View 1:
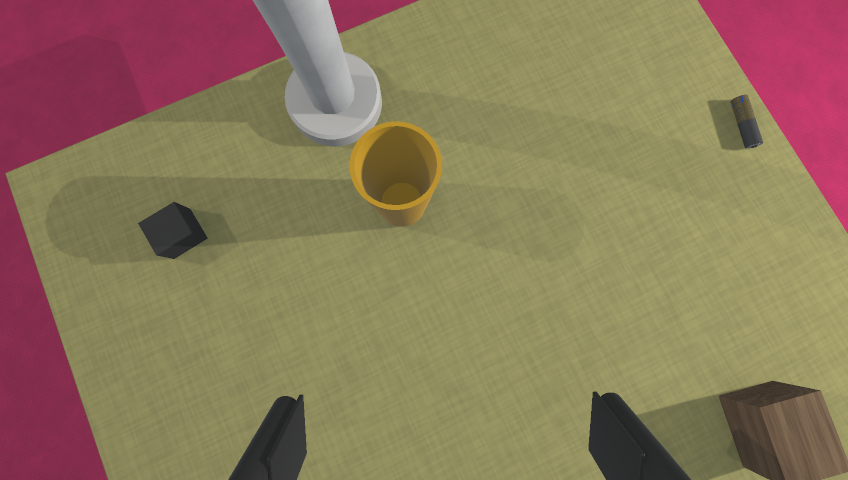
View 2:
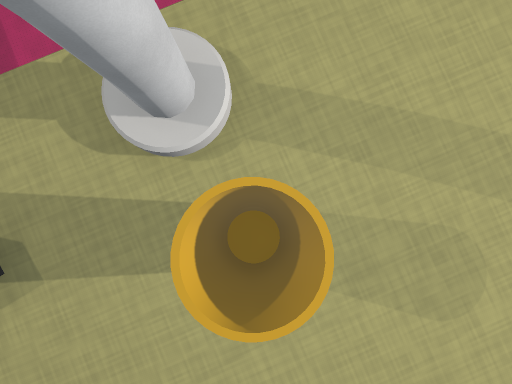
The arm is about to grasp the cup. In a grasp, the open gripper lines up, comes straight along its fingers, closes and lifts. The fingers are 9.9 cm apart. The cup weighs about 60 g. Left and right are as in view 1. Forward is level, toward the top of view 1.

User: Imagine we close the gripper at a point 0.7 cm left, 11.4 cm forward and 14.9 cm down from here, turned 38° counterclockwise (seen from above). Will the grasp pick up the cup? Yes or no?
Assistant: No
